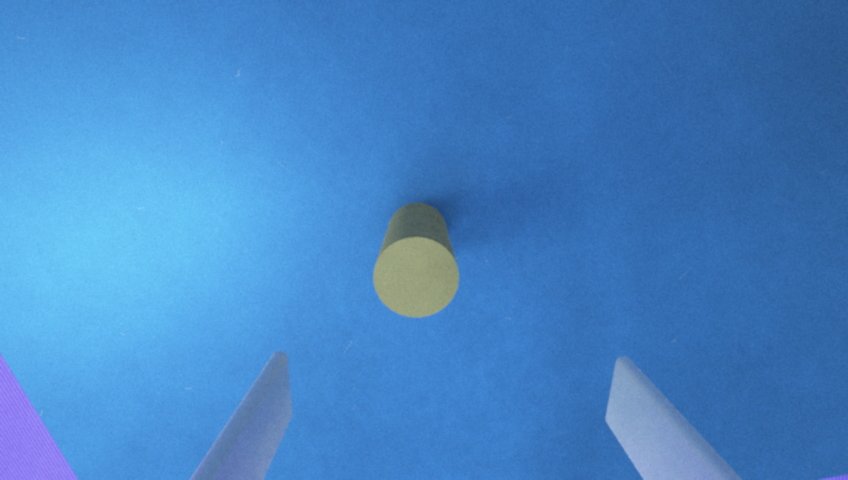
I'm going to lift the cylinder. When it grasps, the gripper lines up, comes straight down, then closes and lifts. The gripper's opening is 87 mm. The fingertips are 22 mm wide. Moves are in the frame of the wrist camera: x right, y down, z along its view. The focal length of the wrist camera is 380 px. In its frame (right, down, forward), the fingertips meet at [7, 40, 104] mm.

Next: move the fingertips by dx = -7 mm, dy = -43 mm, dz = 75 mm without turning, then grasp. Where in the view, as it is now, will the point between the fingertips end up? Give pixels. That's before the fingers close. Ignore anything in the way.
[424, 234]

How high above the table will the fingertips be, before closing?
51 mm

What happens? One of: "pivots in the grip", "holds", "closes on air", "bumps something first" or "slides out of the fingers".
holds

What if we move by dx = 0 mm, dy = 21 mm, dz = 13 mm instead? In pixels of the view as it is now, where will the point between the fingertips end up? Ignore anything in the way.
[448, 437]
